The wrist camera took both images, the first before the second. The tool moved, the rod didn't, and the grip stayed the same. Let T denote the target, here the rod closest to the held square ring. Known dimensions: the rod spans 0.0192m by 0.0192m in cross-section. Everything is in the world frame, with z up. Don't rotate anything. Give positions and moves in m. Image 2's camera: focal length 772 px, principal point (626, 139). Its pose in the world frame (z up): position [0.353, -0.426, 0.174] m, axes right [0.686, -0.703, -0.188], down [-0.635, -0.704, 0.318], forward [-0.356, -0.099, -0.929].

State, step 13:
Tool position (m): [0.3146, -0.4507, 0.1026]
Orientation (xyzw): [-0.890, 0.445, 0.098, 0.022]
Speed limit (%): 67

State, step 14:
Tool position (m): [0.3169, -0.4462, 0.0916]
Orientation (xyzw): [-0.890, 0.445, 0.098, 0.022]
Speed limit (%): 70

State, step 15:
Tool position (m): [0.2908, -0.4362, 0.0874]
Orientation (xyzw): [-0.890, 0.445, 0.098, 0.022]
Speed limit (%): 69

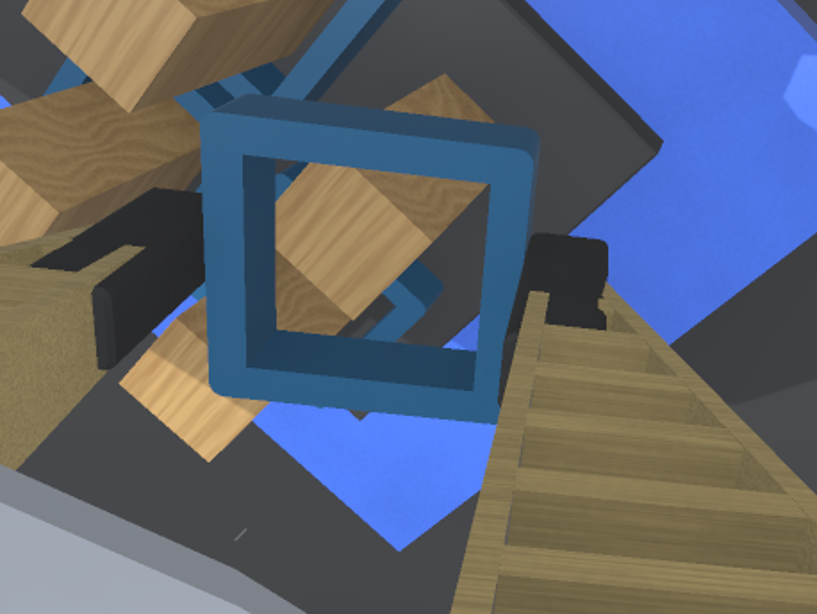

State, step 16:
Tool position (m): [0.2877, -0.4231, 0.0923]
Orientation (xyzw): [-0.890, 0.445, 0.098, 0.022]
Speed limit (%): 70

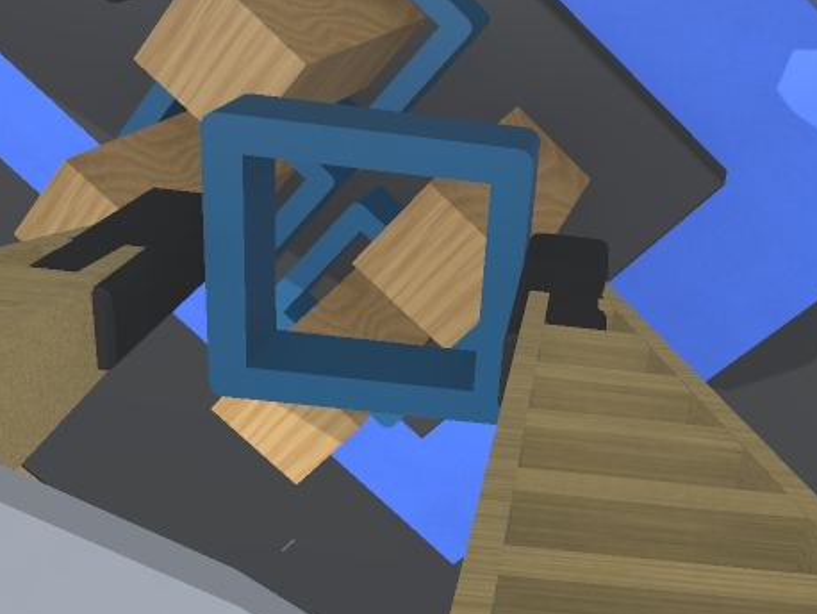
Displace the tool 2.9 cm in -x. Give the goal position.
[0.2587, -0.4231, 0.0923]

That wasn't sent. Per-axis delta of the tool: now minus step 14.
[-0.0292, 0.0231, 0.0007]
